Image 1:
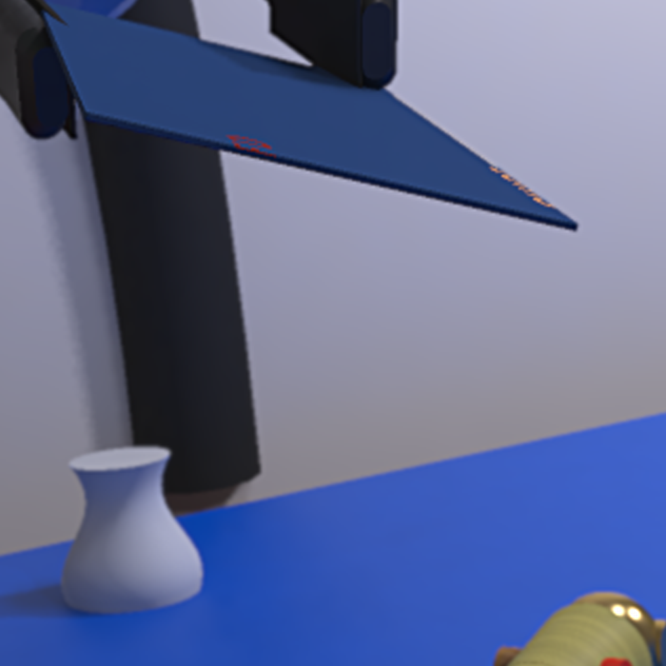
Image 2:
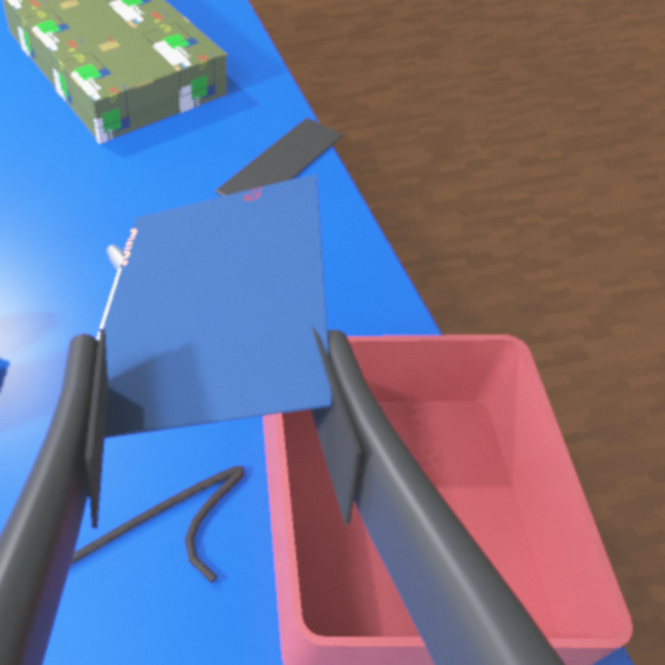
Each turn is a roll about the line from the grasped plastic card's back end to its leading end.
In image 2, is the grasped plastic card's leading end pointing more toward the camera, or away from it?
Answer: Away
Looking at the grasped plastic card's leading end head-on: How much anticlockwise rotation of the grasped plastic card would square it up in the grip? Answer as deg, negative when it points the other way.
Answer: 20
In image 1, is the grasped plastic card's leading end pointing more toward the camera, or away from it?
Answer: Toward
